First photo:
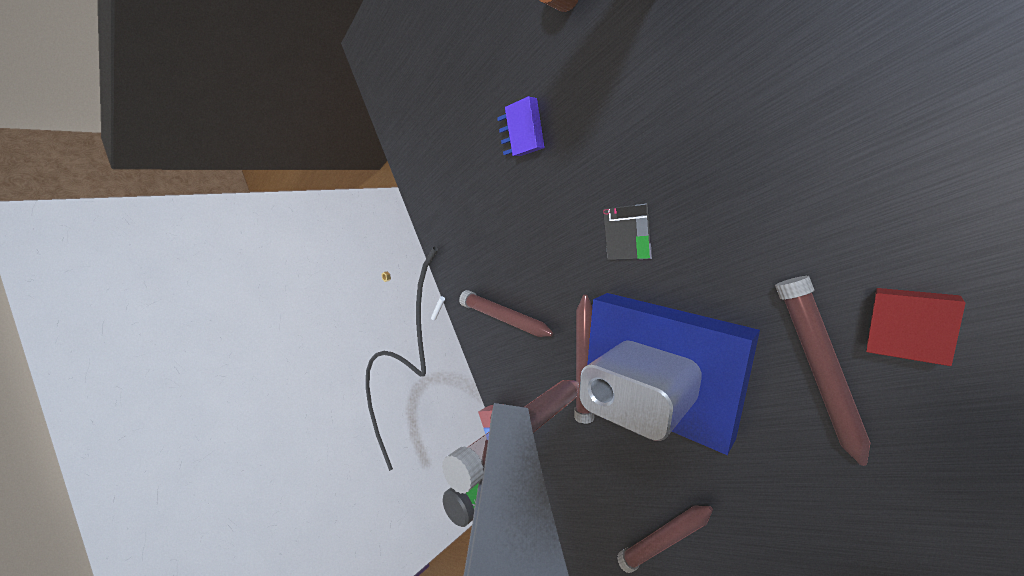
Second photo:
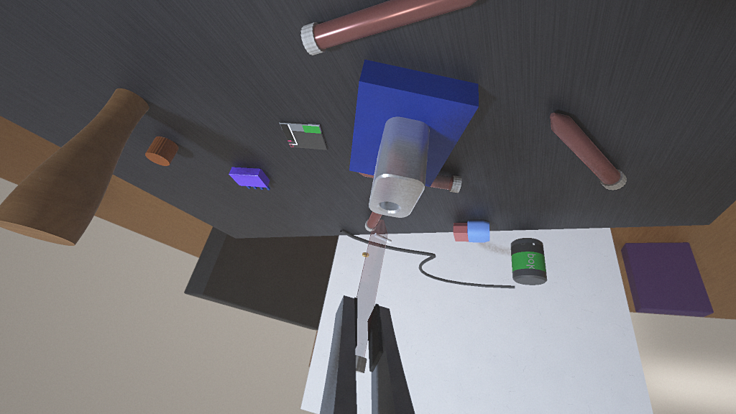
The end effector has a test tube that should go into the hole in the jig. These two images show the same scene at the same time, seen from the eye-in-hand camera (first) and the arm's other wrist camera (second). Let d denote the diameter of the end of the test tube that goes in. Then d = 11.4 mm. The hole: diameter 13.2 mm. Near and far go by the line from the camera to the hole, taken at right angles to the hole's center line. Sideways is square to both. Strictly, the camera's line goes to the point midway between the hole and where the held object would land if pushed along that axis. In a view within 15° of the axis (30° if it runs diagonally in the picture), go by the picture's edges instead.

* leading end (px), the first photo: (576, 383)
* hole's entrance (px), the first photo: (600, 391)
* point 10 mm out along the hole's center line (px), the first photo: (591, 399)
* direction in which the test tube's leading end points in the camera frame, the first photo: [0.59, -0.17, 0.79]
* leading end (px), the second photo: (382, 220)
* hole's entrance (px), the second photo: (389, 207)
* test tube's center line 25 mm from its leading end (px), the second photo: (375, 253)
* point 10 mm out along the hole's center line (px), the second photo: (387, 221)
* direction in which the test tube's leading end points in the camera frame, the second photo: [0.20, -0.83, 0.52]
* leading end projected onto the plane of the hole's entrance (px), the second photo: (382, 214)
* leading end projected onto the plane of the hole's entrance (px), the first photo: (580, 380)
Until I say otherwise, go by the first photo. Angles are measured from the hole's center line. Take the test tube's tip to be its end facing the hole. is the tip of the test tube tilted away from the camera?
yes
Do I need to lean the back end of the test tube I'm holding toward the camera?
No.
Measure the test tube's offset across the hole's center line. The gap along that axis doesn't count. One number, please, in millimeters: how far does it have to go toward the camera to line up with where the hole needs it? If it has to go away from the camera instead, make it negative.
+6.2 mm
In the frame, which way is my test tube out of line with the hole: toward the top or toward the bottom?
top
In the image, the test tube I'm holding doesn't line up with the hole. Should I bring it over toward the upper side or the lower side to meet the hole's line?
lower
